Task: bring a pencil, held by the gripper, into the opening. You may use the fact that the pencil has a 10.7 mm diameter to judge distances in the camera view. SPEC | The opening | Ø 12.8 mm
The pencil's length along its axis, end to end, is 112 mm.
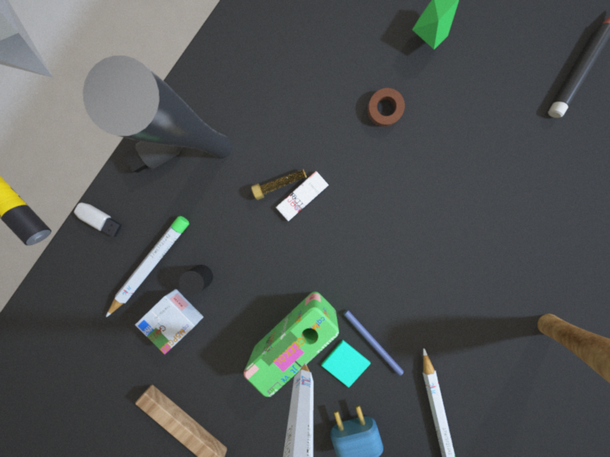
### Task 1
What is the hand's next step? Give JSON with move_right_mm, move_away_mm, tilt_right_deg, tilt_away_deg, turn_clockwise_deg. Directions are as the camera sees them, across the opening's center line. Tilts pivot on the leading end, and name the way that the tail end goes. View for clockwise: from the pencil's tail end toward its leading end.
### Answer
{"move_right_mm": 2.0, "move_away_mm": 1.6, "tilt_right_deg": 0, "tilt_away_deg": 7, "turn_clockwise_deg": 0}
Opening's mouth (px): (309, 336)
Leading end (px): (304, 364)
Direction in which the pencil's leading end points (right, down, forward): [0.03, 0.02, 1.00]
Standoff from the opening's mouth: 43 mm
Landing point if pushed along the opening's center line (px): (307, 334)
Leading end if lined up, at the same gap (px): (307, 366)
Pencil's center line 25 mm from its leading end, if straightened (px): (303, 388)
